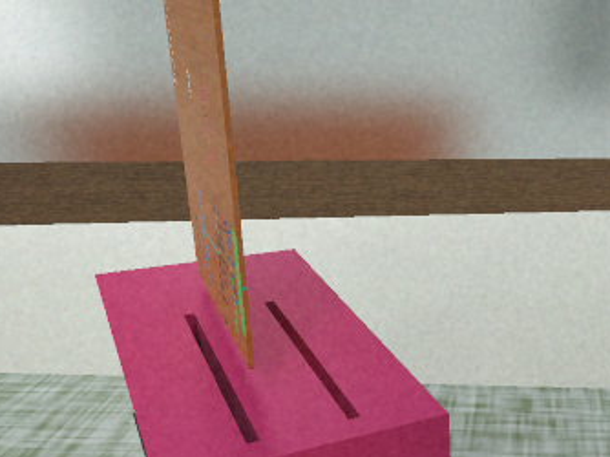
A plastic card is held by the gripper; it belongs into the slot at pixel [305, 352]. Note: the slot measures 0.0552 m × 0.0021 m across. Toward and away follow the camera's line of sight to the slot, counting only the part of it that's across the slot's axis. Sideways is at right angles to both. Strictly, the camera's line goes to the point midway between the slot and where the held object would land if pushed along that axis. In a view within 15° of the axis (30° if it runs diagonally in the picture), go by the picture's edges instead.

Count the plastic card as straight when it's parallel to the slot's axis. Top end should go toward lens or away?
toward
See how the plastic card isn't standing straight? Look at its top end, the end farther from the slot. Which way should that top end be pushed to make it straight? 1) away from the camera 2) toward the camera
2
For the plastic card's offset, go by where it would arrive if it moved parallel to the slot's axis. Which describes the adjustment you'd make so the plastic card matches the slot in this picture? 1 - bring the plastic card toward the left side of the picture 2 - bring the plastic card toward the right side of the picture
2
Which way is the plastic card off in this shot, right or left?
It's off to the left.
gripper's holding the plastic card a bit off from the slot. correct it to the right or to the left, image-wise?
to the right
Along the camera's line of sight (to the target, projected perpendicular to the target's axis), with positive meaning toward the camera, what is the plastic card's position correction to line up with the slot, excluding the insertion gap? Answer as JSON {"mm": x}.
{"mm": 16.0}
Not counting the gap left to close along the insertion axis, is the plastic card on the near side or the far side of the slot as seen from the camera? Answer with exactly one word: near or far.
far
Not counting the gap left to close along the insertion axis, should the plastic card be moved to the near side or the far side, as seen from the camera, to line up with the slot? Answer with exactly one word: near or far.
near
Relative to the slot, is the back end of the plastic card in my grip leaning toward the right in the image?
Yes
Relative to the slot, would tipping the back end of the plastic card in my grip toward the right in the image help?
No
